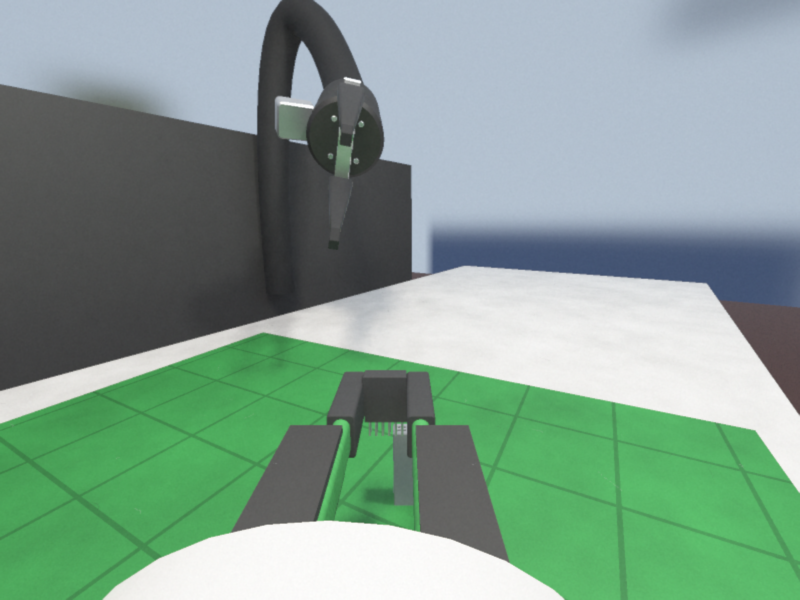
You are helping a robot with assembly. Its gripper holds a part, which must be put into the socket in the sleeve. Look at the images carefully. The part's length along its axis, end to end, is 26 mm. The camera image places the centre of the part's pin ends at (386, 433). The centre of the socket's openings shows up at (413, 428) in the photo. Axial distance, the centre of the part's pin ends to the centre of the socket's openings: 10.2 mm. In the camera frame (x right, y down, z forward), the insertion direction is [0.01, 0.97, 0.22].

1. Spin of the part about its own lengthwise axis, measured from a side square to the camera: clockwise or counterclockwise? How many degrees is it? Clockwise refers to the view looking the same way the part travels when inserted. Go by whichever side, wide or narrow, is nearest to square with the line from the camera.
clockwise, 4°

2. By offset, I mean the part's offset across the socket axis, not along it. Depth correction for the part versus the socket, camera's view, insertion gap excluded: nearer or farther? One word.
farther

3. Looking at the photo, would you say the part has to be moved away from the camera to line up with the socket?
Yes

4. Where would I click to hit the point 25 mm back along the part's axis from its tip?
(385, 375)

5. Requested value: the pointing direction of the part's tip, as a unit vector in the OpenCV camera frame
[0.01, 0.97, 0.23]

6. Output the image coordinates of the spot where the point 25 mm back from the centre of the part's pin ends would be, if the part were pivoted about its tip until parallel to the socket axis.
(385, 374)

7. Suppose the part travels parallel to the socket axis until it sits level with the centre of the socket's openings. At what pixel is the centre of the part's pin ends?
(386, 456)
